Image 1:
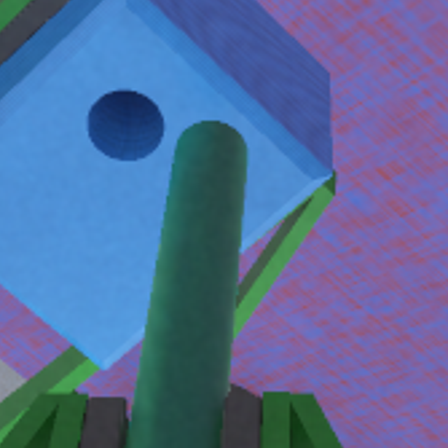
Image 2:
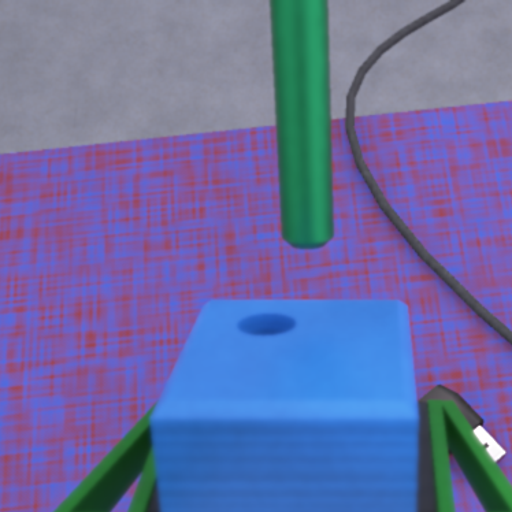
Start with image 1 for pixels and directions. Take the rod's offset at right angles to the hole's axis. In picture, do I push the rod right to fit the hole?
No
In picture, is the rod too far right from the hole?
Yes
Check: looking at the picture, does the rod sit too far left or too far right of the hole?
Too far right
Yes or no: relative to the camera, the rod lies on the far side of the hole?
No
